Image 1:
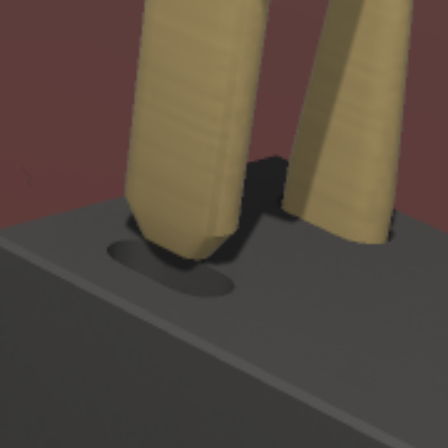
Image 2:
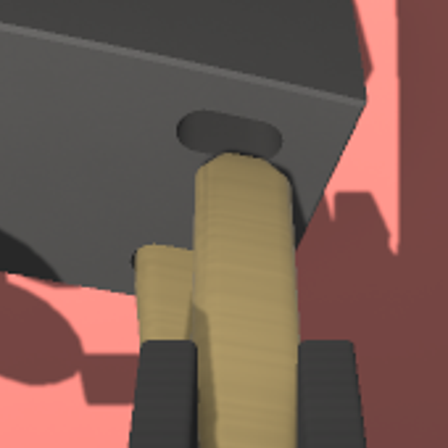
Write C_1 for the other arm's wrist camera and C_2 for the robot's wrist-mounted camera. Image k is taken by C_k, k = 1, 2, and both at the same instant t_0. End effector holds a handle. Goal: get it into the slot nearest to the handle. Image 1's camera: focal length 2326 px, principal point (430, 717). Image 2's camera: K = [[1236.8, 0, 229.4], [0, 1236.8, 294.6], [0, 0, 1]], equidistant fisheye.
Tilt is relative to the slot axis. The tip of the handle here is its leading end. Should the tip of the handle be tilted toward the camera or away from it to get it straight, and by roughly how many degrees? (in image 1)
Toward the camera, 3°
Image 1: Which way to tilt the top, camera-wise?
Away from the camera.
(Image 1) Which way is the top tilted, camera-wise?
Toward the camera.
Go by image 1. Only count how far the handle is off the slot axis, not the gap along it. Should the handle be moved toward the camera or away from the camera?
toward the camera
